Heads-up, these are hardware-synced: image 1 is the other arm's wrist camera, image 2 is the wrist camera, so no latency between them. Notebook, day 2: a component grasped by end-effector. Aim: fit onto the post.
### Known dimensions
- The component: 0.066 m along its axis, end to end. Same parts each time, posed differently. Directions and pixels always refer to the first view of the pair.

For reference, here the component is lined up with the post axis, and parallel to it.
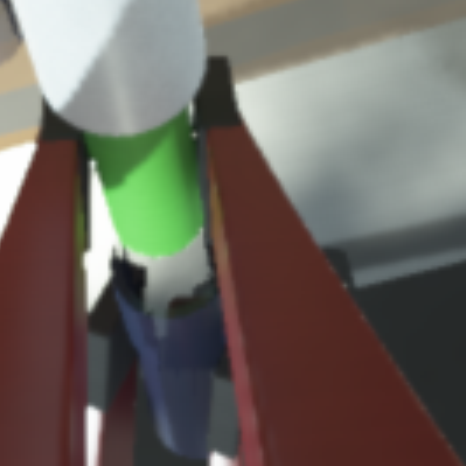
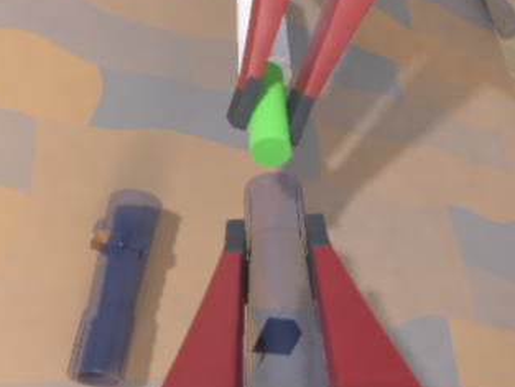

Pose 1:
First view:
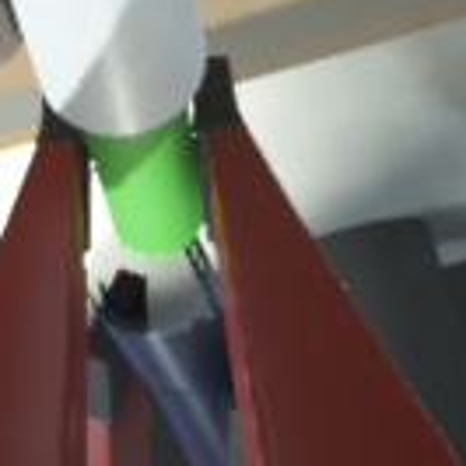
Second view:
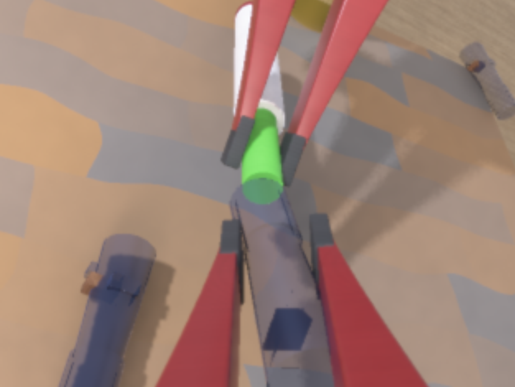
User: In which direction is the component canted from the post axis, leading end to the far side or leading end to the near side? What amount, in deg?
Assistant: Far side, 5°
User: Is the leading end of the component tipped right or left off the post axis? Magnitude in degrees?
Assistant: Left, 8°
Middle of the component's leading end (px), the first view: (146, 271)
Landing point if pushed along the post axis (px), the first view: (136, 237)
